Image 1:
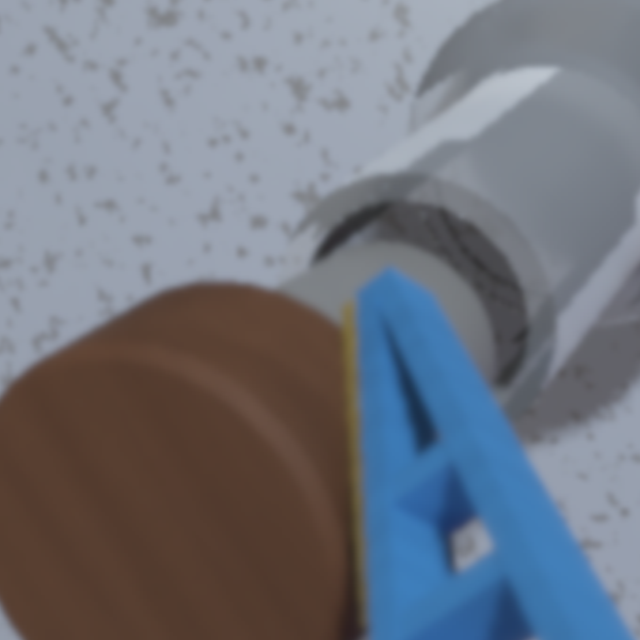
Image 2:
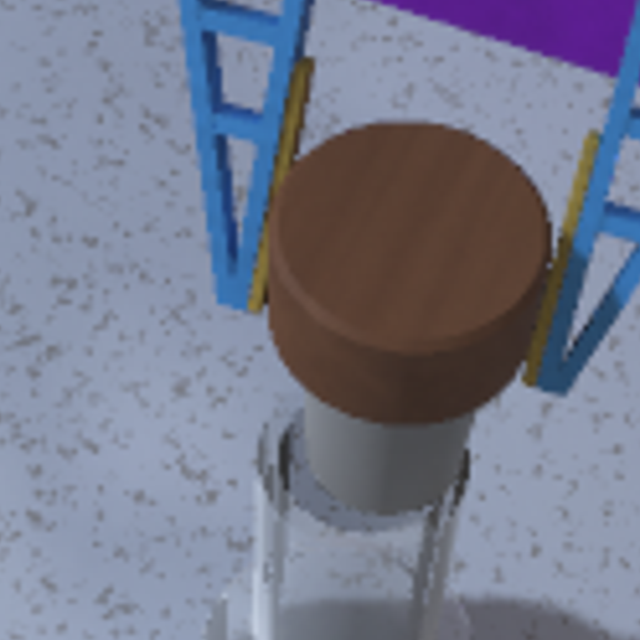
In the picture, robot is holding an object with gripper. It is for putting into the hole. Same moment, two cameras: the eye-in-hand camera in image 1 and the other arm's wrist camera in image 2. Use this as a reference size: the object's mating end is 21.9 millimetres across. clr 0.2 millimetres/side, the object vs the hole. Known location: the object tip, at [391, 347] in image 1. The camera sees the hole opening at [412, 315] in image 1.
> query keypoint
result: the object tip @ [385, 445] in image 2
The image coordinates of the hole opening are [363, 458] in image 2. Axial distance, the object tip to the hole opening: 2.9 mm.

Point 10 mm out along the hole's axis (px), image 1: [374, 352]
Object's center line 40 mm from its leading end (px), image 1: [185, 518]
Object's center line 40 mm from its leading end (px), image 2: [407, 261]
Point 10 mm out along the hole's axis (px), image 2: [369, 415]
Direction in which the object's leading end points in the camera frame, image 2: [-0.05, 0.46, 0.88]
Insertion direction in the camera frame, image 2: [-0.06, 0.50, 0.86]
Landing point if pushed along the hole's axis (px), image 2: [383, 457]
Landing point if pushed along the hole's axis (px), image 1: [401, 336]
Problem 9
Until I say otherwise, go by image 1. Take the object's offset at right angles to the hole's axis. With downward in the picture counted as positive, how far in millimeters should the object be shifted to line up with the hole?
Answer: -2.3 mm
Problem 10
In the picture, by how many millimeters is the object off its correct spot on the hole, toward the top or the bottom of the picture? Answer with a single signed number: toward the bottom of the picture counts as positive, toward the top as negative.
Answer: +2.3 mm
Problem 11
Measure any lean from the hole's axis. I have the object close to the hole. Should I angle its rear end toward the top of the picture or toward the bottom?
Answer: Bottom
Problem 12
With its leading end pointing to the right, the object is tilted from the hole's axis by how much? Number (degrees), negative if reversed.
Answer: +2
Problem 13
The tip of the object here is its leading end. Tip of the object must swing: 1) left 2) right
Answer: 1
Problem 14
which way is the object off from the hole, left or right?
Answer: left
